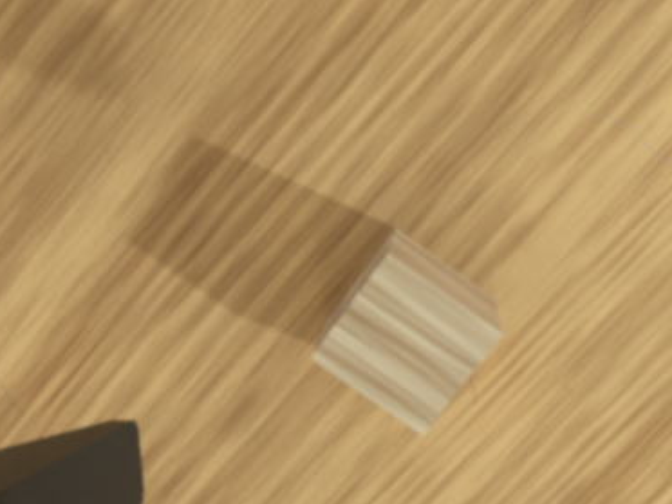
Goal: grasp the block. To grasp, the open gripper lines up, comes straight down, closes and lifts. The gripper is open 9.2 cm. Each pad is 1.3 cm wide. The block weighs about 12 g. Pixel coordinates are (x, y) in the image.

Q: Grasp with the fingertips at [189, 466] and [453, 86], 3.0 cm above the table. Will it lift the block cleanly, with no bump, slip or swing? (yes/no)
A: no
